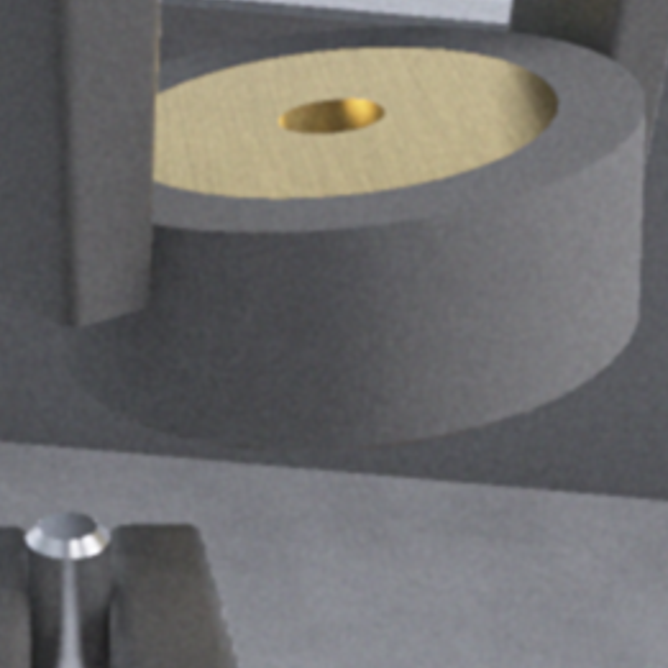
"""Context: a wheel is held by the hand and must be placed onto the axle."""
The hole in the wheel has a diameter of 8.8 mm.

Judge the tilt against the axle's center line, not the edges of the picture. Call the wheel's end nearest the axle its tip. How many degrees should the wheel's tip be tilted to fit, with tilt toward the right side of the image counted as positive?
-7°

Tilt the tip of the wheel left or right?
Left

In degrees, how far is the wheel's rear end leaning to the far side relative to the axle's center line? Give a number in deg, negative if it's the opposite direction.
-1

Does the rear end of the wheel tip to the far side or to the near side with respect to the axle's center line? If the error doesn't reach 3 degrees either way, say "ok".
ok

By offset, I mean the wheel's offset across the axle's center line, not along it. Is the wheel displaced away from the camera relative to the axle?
Yes

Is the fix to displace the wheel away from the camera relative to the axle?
No

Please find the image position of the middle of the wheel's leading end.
[343, 320]

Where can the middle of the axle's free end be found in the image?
[68, 526]

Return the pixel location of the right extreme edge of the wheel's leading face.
[634, 296]

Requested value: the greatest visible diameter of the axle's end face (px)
59

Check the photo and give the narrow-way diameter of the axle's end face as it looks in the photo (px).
29

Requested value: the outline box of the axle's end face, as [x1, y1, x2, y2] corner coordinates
[39, 512, 97, 541]

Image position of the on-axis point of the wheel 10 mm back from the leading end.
[337, 212]

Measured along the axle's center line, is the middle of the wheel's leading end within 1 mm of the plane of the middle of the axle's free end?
no

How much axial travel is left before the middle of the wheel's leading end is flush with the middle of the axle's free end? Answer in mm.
10.4 mm

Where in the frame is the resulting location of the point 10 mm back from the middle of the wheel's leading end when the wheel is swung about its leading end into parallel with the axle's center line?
[350, 211]

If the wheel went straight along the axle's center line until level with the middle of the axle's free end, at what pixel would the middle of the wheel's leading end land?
[336, 427]
